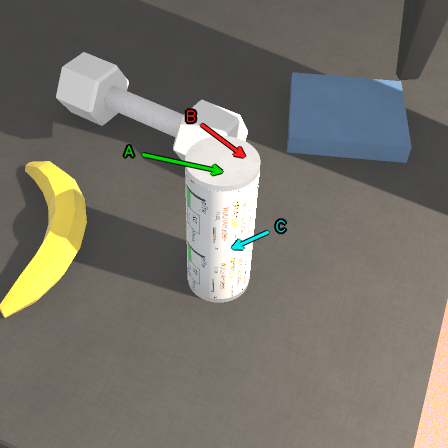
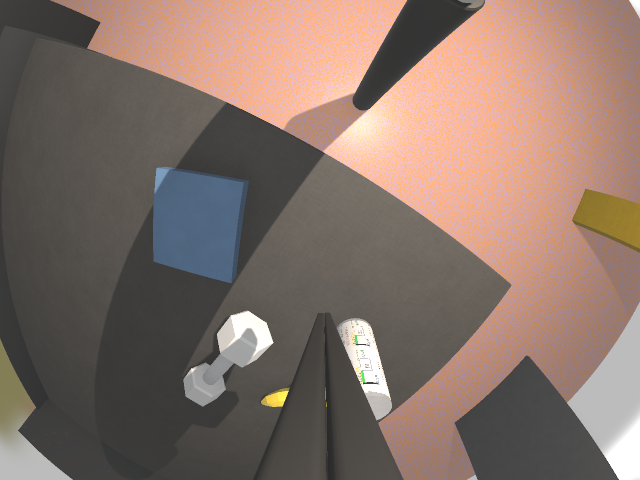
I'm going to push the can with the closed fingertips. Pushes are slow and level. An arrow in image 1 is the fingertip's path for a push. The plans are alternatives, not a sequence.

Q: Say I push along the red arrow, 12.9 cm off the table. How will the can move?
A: It starts to tip over.

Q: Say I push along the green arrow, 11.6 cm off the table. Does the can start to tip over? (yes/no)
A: yes
